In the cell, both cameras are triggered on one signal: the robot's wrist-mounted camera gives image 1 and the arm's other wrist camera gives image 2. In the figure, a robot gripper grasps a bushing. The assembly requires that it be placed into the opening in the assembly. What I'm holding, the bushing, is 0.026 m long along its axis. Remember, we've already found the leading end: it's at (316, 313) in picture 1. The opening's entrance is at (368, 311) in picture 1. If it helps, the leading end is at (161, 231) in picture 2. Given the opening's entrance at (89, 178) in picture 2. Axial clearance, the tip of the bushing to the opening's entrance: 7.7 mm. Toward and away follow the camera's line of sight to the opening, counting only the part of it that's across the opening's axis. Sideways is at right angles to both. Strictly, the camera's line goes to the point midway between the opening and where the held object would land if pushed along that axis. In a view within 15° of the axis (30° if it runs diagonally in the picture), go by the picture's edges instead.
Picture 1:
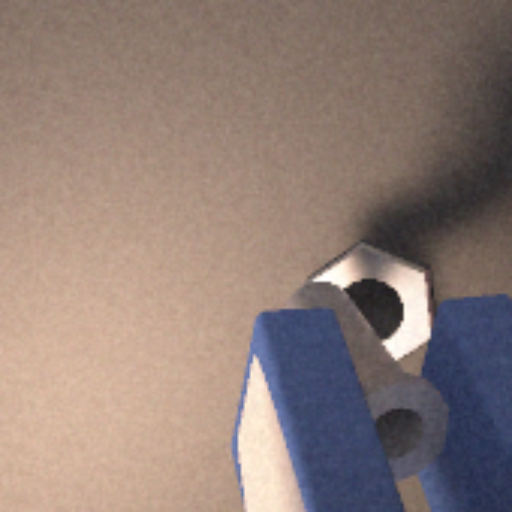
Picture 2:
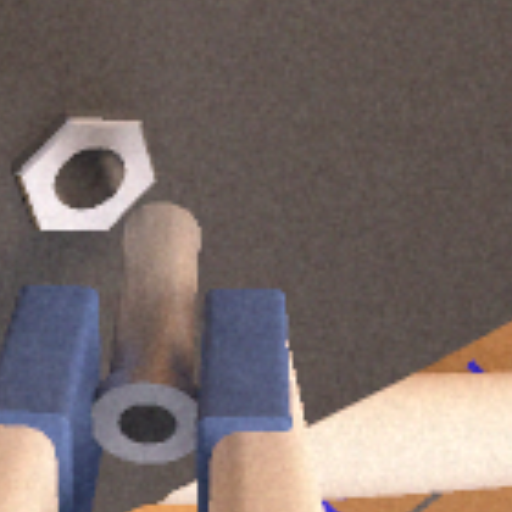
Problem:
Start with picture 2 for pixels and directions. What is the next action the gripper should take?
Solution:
Tilt the bushing's back end 22° right and 13° to the far side, pivoting on its leading end. Shift the bushing 2.9 mm left and 3.6 mm to the near side. Then slide it straight in.
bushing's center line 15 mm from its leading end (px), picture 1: (358, 377)
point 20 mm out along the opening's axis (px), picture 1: (332, 386)
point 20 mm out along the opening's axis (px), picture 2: (173, 306)
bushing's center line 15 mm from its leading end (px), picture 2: (154, 335)
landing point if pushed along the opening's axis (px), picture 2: (130, 186)
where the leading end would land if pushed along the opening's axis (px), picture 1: (331, 288)
